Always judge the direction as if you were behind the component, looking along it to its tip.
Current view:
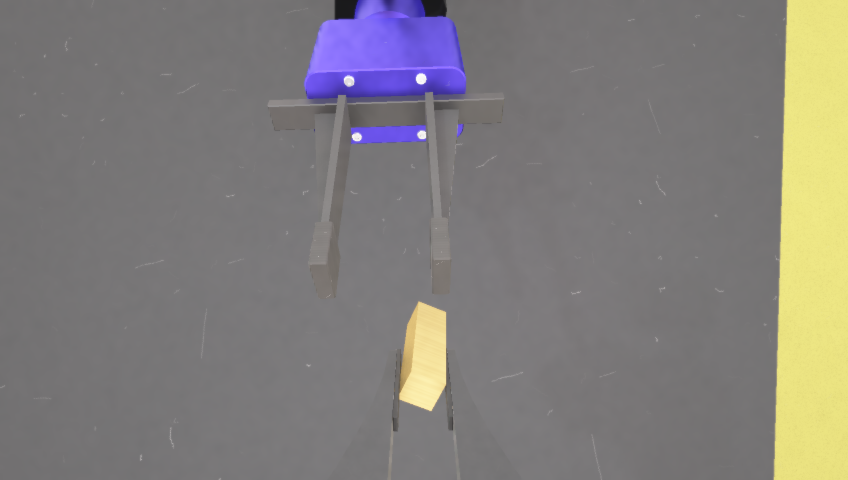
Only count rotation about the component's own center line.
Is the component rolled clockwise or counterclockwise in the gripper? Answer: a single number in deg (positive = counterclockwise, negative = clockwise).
-23.8
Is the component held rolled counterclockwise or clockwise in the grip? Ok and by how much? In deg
Clockwise, 23.8°
